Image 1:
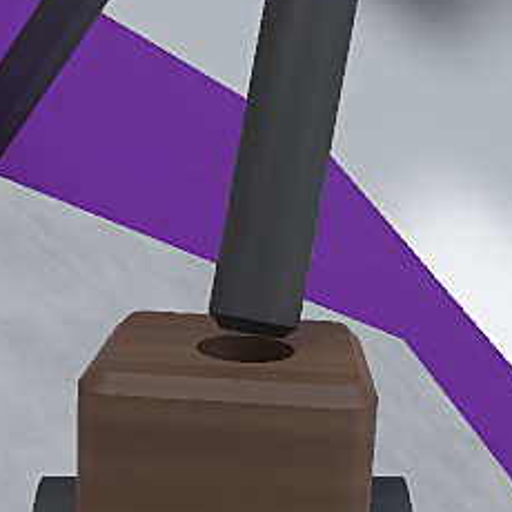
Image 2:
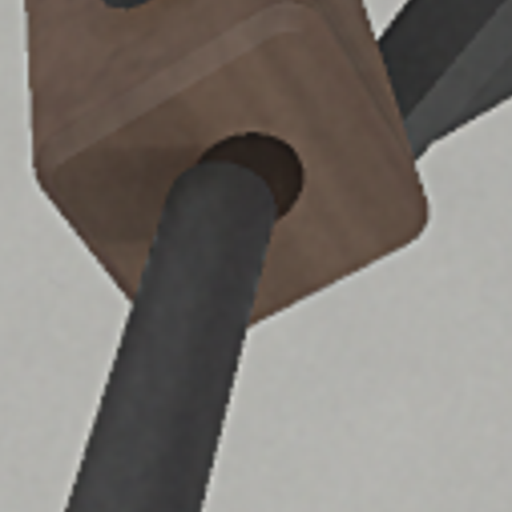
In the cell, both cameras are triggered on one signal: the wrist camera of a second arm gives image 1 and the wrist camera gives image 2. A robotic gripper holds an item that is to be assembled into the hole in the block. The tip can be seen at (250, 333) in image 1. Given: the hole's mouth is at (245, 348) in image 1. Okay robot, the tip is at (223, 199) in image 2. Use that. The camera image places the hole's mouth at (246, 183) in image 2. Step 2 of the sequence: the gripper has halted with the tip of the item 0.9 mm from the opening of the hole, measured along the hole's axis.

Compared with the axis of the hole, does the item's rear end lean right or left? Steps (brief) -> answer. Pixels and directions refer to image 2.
Tip at (223, 199)
20 mm back along its center line: (171, 378)
If it were straight, that would be at (255, 377)
The difference has a component of 82.5 px left
At about 15.78 px/mm, that's 82.5 / 15.78 = 5.2 mm
Its rear end leans asin(5.2 / 20) = 15° that way, so its tip points right
Answer: left
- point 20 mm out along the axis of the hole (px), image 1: (257, 104)
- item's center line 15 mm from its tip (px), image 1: (282, 159)
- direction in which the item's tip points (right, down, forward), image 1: [-0.18, 0.98, -0.02]
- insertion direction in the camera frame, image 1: [-0.04, 0.98, 0.21]
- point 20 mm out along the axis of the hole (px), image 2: (281, 359)
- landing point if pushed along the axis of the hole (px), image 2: (222, 192)
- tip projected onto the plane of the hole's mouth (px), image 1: (250, 343)
